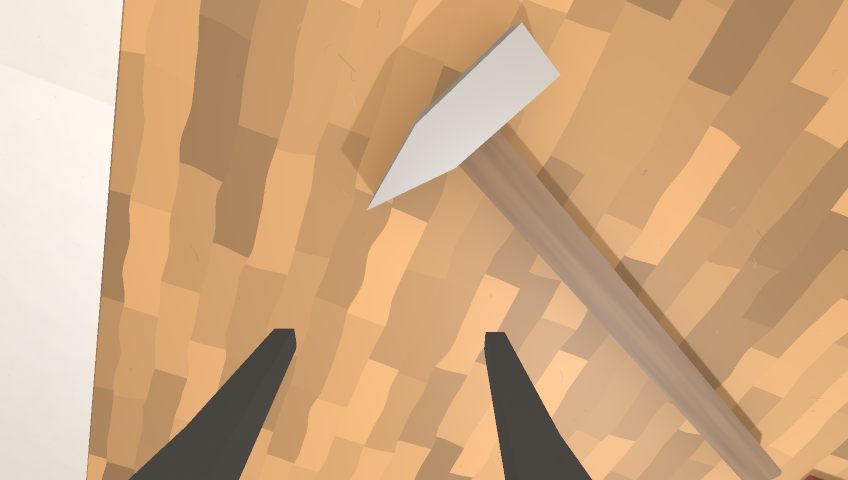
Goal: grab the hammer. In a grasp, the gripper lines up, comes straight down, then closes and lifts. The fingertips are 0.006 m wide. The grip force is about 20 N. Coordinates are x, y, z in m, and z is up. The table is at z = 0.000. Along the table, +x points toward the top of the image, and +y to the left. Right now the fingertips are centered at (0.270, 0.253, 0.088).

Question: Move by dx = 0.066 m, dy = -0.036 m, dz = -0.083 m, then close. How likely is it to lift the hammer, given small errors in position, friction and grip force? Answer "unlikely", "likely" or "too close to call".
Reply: too close to call

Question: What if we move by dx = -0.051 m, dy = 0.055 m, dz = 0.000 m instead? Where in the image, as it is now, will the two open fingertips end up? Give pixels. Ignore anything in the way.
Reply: (141, 468) and (297, 472)

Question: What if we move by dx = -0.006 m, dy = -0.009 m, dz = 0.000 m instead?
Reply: (330, 357) and (515, 360)

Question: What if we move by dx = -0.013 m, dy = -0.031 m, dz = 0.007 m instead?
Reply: (414, 396) and (607, 400)

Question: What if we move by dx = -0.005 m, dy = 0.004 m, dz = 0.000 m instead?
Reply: (282, 353) and (467, 356)

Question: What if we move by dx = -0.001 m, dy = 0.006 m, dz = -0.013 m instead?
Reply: (290, 310) and (459, 313)

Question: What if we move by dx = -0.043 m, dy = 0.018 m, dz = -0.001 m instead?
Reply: (255, 451) and (416, 454)

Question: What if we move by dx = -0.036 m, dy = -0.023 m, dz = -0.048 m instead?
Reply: (401, 337) and (523, 339)

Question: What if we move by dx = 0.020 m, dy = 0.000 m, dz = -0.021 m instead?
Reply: (309, 235) and (480, 237)
